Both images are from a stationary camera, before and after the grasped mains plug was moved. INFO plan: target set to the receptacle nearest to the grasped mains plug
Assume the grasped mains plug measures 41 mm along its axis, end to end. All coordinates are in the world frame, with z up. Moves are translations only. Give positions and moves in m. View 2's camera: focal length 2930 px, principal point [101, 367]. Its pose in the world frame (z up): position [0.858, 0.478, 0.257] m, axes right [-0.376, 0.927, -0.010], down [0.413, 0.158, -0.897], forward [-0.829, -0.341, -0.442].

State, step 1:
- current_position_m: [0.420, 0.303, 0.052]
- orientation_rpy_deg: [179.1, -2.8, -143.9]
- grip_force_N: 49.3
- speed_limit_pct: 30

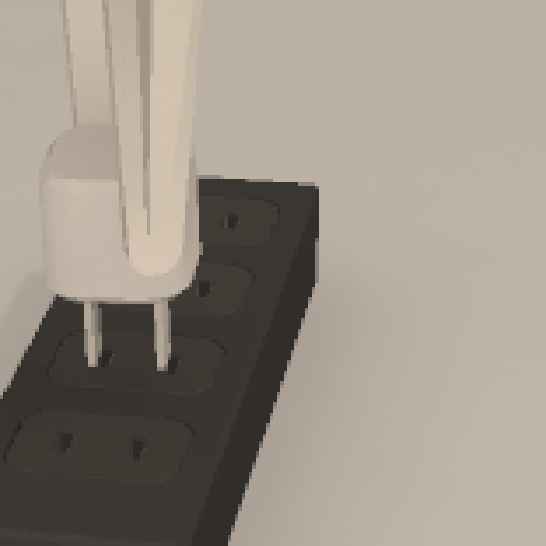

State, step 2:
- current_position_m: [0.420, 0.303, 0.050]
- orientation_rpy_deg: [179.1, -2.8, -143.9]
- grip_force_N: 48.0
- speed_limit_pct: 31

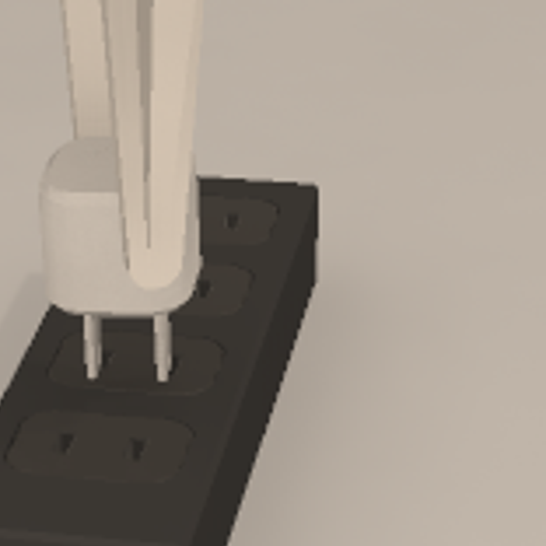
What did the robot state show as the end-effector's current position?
[0.420, 0.303, 0.050]
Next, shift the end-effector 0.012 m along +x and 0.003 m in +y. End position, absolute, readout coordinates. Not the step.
[0.432, 0.306, 0.050]
